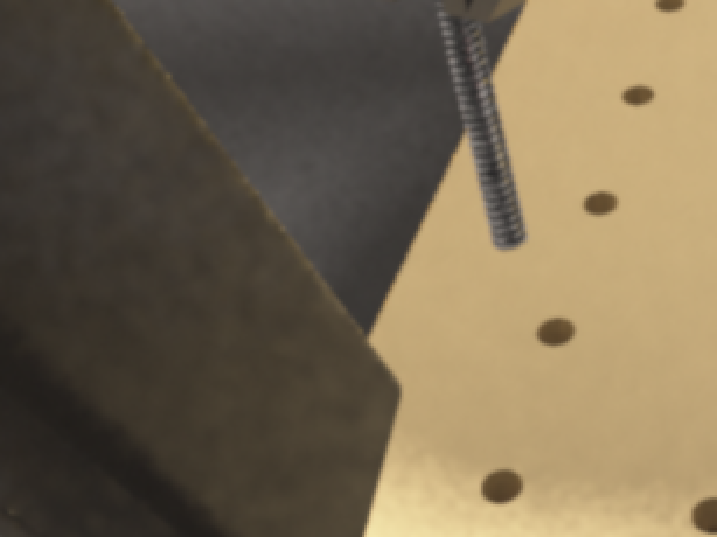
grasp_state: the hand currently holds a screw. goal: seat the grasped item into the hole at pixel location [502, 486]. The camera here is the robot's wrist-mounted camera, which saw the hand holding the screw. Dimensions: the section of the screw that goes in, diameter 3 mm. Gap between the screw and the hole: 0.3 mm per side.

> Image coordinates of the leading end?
(510, 242)
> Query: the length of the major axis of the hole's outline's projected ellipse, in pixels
43 px
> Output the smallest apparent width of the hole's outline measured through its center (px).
34 px
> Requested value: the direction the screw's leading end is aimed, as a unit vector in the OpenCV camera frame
[0.20, 0.92, 0.35]
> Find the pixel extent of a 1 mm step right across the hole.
12.1
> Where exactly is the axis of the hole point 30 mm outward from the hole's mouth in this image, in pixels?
(442, 215)
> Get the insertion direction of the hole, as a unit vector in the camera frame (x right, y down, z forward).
[0.14, 0.83, 0.55]
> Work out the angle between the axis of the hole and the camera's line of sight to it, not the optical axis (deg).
40°
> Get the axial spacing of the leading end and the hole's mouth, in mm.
21.1 mm
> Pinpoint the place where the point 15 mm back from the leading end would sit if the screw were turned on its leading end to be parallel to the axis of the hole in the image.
(481, 91)
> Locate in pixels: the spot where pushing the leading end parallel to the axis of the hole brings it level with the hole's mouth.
(545, 424)
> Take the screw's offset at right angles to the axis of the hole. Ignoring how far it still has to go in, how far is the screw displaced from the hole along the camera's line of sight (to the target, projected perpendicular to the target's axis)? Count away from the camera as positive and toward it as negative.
+5.6 mm
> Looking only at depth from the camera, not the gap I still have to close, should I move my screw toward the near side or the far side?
Toward the near side.
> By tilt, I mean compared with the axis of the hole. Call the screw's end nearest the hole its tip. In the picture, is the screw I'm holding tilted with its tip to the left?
No
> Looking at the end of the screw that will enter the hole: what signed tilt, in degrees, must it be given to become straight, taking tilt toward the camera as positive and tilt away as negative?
-13°
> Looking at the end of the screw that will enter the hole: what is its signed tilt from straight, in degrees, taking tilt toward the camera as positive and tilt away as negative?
13°
